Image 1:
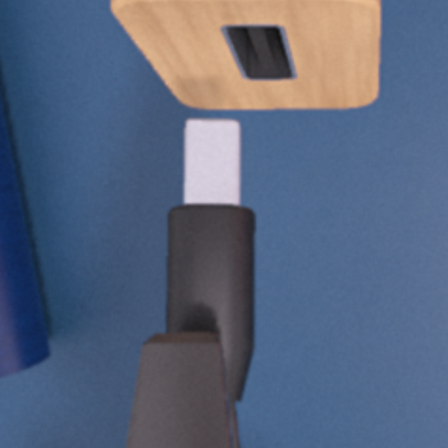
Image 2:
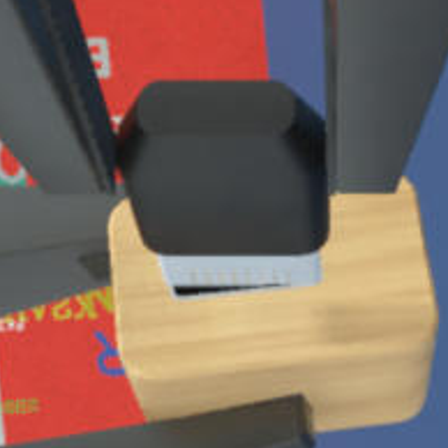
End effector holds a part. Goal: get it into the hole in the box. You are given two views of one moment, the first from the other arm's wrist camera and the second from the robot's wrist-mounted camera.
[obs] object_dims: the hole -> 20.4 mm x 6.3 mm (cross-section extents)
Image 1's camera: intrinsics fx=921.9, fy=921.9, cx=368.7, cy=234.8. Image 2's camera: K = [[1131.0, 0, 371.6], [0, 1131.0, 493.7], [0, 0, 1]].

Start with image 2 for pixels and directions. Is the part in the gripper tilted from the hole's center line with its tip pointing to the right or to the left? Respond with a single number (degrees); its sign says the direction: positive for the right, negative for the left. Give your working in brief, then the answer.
Tip at [243, 265]
30 mm back along its center line: [217, 117]
If it were straight, that would be at [218, 117]
The difference has a component of 1.2 px to the left
At about 9.57 px/mm, that's 1.2 / 9.57 = 0.1 mm
Its back end leans asin(0.1 / 30) = 0° that way
Final answer: 0

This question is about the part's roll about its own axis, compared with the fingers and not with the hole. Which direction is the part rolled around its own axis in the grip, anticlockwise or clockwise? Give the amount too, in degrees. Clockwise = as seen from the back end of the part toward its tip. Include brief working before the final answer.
Across its tip, its midline runs from [165, 265] to [320, 264]
Square in the fingers, that would run from [165, 265] to [320, 264]
So it's rolled about 0°
Final answer: 0°

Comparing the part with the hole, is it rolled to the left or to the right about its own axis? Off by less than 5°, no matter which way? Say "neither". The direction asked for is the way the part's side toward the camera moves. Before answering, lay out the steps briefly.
Across its tip, its midline runs from [165, 265] to [320, 264]
Matched to the hole, that would run from [165, 274] to [319, 256]
So it's rolled about 7° to the left
Final answer: Left

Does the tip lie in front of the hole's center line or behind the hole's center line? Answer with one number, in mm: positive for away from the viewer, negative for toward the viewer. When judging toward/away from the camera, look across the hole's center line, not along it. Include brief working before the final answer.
Image 2: tip at [243, 265], hole at [245, 269]
Image 1: tip at [215, 139], hole at [261, 54]
Let g be the gap along the axis, d the offset away from image 2's camera, and s the offset to the right in image 2
s ≈ -0.2 mm
In image 2 it looks 0.6 mm out along the axis: 0.51 g + 0.86 d = 0.6
In image 1 it looks 10.5 mm out along the axis: 0.95 g - 0.05 d + 0.31 s = 10.5
Solving: g = 10.8 mm, d = -5.7 mm
Final answer: -5.7
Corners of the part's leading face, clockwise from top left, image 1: [185, 118], [239, 119], [241, 157], [195, 157]
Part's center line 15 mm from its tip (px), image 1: [214, 260]
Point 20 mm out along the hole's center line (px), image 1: [261, 212]
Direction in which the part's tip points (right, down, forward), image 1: [-0.01, -0.99, 0.13]
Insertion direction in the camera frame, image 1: [-0.01, -0.99, 0.13]
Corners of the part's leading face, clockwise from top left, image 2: [166, 245], [320, 244], [320, 285], [164, 285]
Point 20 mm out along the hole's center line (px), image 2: [231, 187]
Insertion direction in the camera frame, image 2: [-0.02, 0.32, 0.95]
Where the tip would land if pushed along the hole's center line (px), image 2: [249, 305]
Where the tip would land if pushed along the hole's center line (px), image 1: [216, 55]
